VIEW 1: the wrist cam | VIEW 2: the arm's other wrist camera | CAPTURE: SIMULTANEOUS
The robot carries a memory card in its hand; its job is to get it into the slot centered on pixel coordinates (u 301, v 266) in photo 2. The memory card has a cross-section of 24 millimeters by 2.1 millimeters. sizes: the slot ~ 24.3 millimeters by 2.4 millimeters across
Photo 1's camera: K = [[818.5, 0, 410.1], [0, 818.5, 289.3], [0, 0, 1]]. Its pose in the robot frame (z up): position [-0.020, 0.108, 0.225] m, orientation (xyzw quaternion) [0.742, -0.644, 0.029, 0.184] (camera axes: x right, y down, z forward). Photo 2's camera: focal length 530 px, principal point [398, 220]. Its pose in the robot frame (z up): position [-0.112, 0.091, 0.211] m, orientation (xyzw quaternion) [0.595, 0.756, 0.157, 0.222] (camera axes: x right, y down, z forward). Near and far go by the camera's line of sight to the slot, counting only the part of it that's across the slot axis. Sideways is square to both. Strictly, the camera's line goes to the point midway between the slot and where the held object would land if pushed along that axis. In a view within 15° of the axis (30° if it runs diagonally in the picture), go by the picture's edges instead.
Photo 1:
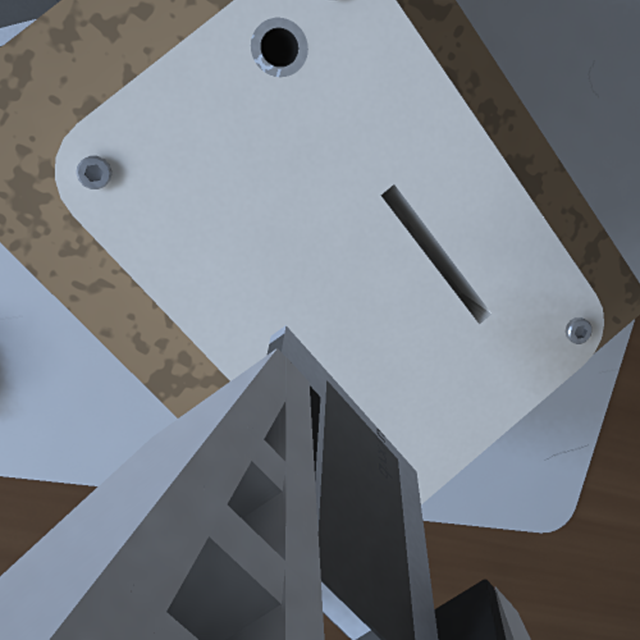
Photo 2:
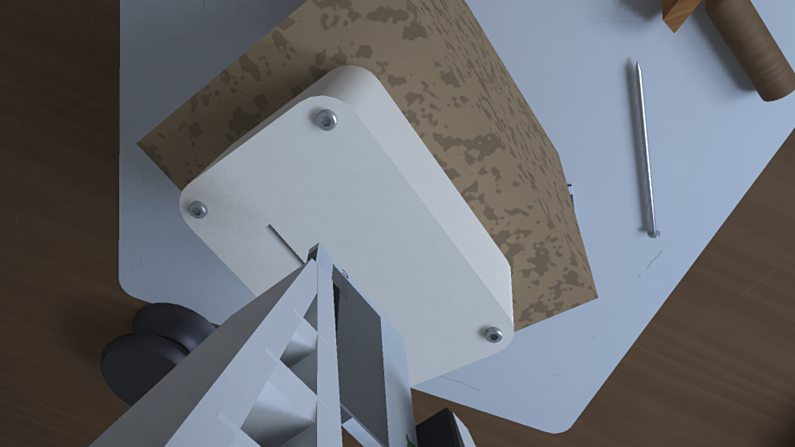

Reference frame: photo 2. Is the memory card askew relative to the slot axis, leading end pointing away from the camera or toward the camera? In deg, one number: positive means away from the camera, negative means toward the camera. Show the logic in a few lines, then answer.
Leading end at [358, 294]
30 mm back along its center line: [358, 419]
If it were straight, that would be at [307, 442]
The difference has a component of 32.9 px toward the camera
At about 5.19 px/mm, that's 32.9 / 5.19 = 6.3 mm
Its back end leans asin(6.3 / 30) = 12° that way, so its leading end points away from the camera
So: 12
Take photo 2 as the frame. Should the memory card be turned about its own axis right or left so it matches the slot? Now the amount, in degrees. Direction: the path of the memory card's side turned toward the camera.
0°
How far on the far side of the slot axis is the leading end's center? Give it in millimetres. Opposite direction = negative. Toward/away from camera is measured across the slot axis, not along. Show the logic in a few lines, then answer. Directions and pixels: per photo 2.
Photo 2: leading end at [358, 294], slot at [301, 266]
Photo 1: leading end at [346, 405], slot at [438, 256]
Let g be the gap along the axis, d the offset away from photo 2's camera, and s the offset to the right in photo 2
s ≈ 12.3 mm
In photo 2 it looks -0.1 mm out along the axis: 0.64 g + 0.76 d - 0.06 s = -0.1
In photo 1 it looks 19.7 mm across the axis (down is positive): -0.98 d + 0.21 s = 19.7
Solving: g = 21.7 mm, d = -17.5 mm
So: -17.5
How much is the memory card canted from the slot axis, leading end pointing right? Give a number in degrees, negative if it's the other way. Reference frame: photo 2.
-8
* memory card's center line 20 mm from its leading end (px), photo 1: [346, 519]
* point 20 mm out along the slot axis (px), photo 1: [491, 290]
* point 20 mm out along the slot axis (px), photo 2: [270, 326]
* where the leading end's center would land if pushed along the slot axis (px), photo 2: [380, 229]
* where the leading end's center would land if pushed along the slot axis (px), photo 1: [313, 347]
